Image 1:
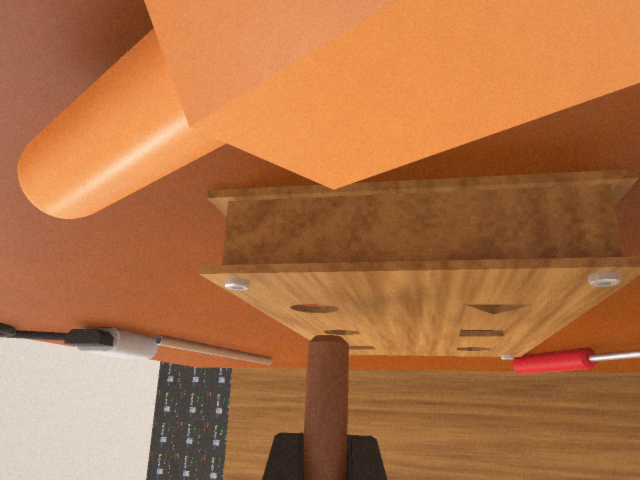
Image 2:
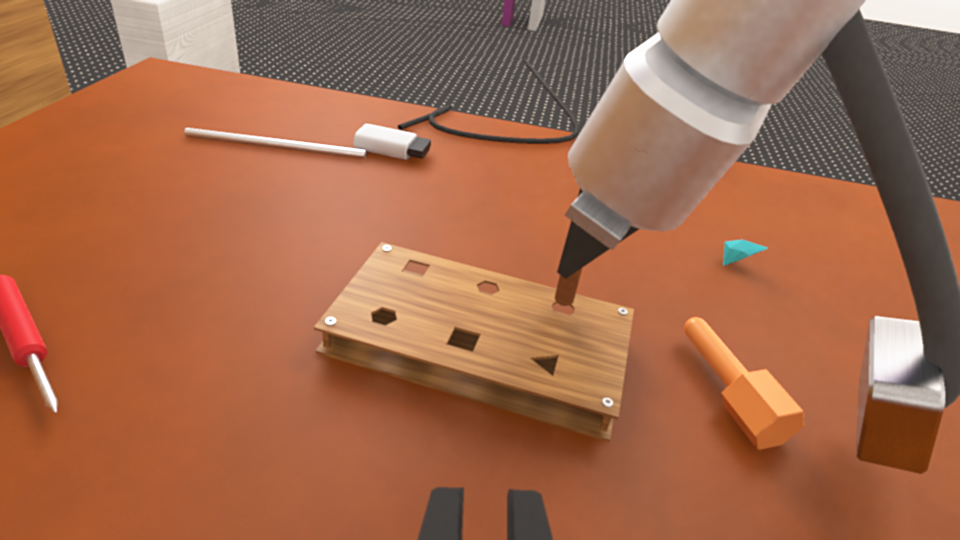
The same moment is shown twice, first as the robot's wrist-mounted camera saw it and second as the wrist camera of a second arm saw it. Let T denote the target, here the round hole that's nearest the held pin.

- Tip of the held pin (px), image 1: (328, 336)
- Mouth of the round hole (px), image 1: (314, 308)
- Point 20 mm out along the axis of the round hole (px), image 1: (311, 396)
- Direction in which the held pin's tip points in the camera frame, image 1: [0.03, -0.95, 0.30]
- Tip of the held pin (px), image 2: (563, 301)
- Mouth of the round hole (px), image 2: (563, 308)
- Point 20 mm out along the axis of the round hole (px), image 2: (571, 276)
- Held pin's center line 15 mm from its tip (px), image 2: (569, 278)
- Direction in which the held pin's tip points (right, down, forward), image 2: [-0.11, 0.80, 0.60]
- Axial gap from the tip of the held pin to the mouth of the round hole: 0.0065 m
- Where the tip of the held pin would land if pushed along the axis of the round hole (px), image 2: (561, 311)
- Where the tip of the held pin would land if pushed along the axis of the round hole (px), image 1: (329, 309)
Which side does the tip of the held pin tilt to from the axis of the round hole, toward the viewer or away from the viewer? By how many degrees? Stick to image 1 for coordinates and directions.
0 deg
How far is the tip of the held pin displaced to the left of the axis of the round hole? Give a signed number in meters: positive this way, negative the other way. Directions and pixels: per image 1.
-0.0035
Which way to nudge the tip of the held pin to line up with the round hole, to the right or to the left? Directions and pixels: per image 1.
Left
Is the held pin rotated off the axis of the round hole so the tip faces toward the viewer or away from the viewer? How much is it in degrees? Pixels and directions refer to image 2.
0 deg
